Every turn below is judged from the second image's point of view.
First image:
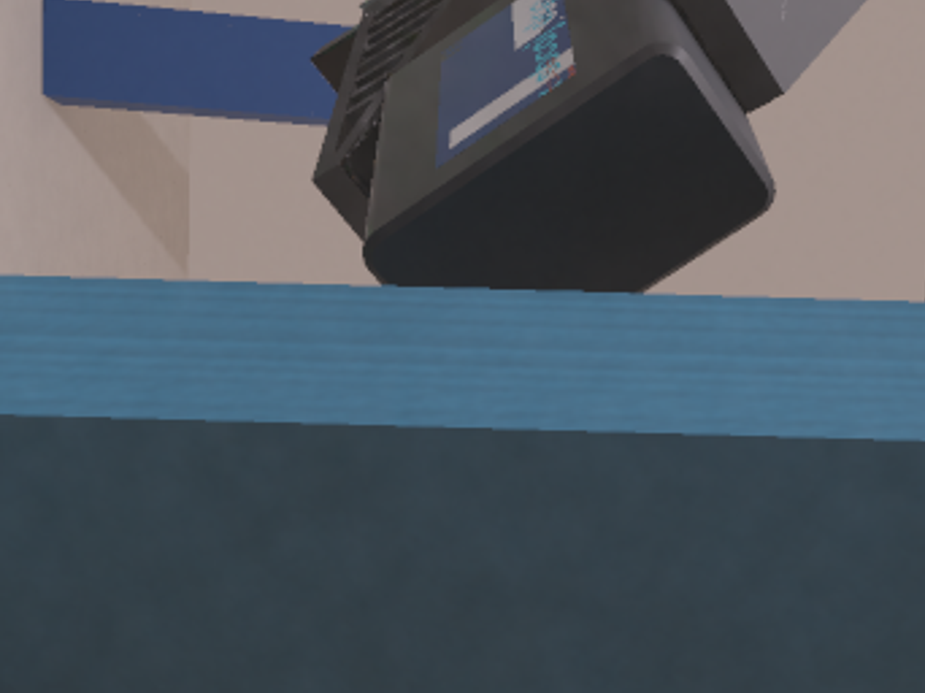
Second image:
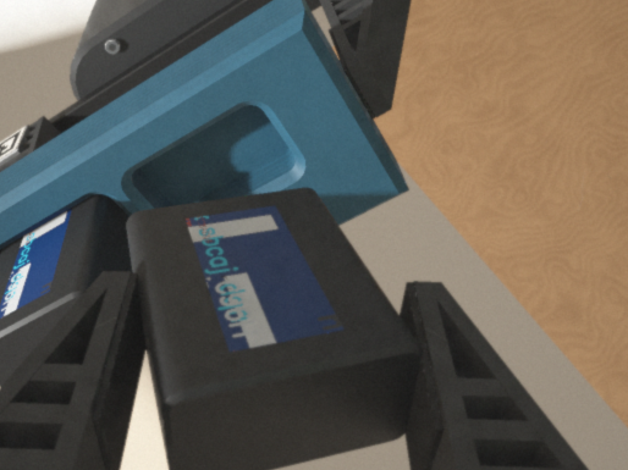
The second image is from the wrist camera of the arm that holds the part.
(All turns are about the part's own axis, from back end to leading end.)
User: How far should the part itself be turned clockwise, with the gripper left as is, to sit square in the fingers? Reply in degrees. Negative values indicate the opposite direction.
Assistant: +1
